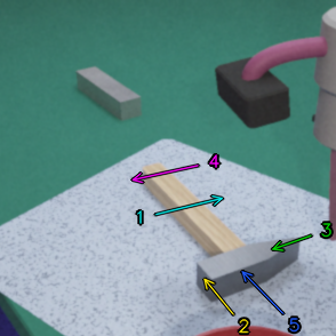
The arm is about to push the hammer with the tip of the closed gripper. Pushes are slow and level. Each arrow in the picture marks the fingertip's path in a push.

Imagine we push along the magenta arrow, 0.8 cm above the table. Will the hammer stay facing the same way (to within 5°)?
No.
